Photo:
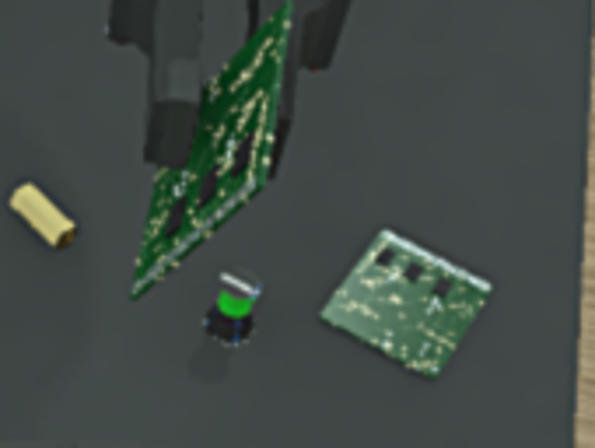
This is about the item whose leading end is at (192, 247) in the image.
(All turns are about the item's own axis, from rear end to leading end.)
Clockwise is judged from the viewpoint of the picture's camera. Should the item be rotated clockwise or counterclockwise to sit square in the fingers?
Counterclockwise

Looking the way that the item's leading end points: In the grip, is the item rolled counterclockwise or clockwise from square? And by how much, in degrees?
25° counterclockwise

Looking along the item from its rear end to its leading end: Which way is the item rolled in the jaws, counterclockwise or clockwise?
Counterclockwise
